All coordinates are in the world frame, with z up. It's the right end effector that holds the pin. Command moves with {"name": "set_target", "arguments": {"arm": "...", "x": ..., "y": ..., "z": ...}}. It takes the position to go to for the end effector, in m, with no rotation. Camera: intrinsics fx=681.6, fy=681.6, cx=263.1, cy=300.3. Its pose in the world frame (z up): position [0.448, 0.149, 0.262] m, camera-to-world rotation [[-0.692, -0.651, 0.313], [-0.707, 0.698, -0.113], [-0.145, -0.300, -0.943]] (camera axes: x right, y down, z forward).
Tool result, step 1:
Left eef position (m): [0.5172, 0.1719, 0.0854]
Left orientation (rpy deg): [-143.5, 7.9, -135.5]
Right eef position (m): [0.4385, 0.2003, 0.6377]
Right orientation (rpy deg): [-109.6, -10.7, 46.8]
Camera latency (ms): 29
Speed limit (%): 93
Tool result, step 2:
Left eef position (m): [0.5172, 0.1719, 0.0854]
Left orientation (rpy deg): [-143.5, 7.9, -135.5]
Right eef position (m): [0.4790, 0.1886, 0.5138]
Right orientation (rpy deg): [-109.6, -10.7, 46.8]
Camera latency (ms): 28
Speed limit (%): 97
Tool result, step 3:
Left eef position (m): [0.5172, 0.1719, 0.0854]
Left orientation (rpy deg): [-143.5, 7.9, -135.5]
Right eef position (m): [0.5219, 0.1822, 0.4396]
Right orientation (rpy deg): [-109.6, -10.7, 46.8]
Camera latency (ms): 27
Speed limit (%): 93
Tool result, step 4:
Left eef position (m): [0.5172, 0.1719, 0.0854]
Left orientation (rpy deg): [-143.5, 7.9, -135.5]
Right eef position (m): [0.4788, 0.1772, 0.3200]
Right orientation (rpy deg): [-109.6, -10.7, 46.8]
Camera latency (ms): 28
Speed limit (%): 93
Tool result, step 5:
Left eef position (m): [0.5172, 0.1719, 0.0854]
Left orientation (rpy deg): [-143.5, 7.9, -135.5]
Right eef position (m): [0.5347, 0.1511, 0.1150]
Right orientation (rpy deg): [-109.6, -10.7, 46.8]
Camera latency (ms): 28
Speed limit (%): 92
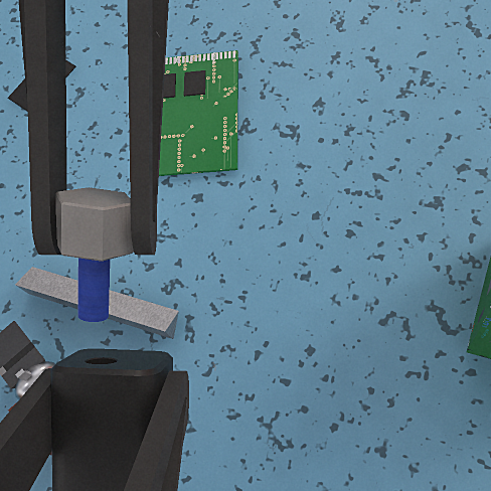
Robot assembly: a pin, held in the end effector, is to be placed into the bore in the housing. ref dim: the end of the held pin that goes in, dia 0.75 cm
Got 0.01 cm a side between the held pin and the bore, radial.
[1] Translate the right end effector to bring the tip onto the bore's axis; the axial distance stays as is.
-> {"name": "set_target", "arguments": {"arm": "right", "x": 0.5334, "y": 0.1497, "z": 0.1146}}
